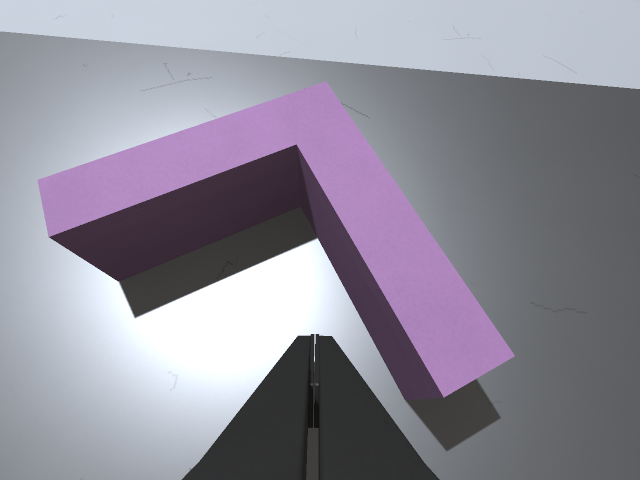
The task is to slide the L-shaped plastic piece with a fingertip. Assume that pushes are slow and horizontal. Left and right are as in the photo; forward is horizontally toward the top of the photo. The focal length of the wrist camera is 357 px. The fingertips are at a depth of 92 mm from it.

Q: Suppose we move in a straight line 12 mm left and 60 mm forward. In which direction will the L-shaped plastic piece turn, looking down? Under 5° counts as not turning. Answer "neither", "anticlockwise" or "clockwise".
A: neither

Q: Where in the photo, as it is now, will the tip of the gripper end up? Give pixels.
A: (280, 162)

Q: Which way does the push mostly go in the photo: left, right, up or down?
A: up

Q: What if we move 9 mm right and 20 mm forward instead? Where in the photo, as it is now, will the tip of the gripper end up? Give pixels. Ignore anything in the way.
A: (348, 277)

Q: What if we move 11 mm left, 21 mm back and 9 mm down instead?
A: (272, 442)
